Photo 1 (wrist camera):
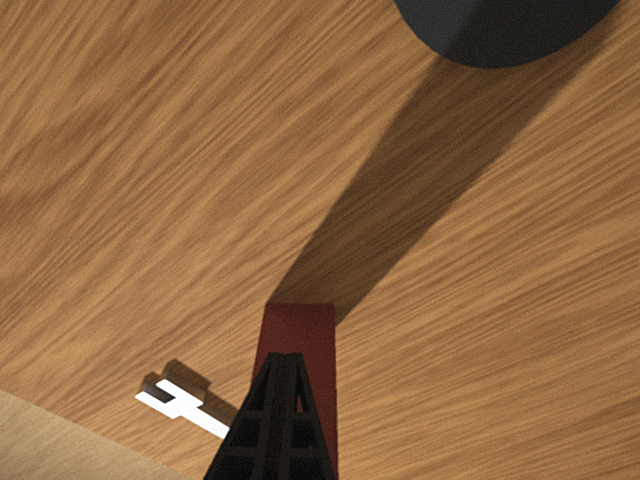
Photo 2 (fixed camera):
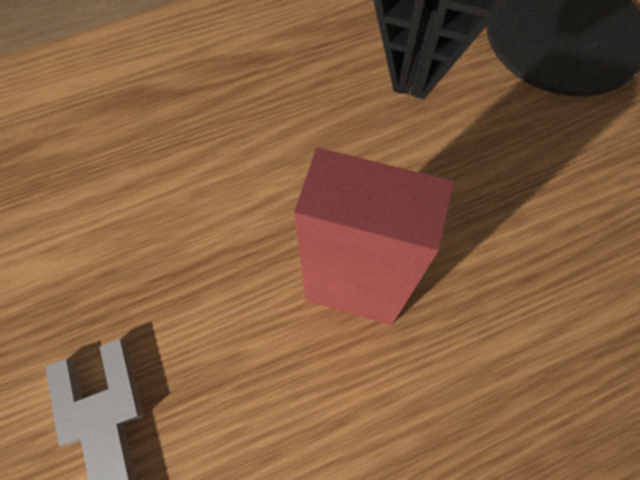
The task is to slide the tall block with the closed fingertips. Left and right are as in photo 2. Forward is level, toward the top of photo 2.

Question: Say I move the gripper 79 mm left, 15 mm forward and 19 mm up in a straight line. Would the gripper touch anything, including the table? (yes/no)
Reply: no
